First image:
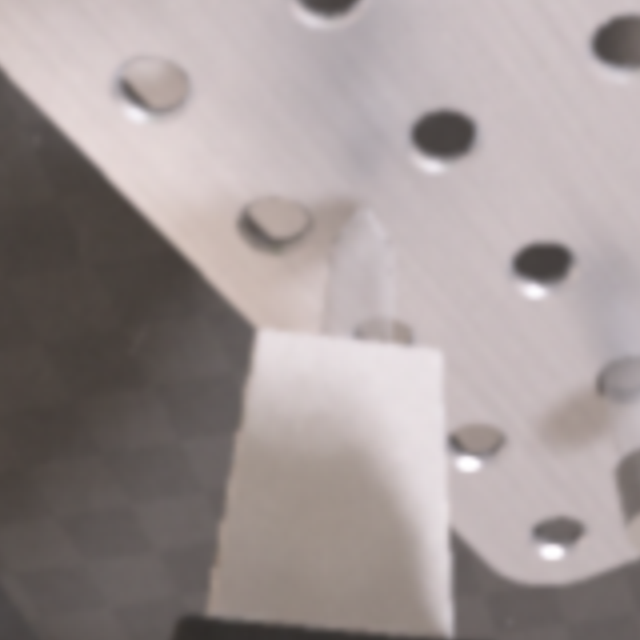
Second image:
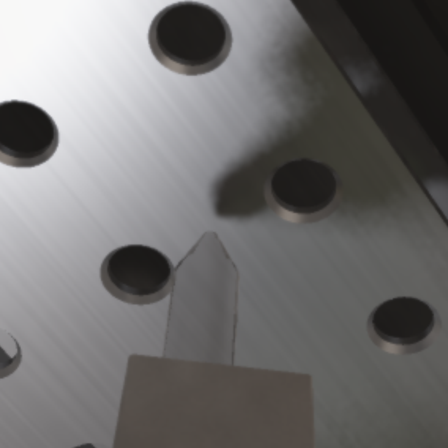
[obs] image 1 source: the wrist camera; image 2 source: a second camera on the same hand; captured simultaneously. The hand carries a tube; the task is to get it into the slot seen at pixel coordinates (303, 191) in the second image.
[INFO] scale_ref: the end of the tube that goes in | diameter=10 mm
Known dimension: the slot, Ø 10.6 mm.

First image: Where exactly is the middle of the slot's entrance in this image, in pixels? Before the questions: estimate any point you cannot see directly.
(275, 226)

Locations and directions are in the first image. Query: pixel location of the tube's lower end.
(363, 215)

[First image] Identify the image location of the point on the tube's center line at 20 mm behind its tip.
(357, 312)

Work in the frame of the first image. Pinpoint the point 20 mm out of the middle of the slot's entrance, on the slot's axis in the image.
(261, 323)

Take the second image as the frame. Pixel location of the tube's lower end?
(210, 237)

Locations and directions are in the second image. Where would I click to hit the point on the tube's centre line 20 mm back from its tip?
(201, 333)

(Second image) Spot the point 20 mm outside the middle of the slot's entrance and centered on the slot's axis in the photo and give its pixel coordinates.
(303, 277)

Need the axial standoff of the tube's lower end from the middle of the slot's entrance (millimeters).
4.1 mm

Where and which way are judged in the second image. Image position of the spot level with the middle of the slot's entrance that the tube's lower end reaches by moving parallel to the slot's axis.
(212, 220)

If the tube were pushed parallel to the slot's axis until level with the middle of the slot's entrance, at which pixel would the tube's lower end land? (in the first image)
(364, 197)

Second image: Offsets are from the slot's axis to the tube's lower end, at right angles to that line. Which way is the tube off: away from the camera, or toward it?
away

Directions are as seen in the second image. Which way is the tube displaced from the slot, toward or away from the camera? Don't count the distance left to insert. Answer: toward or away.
away

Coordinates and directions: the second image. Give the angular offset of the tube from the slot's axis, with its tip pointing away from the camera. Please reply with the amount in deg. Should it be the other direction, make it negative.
-2
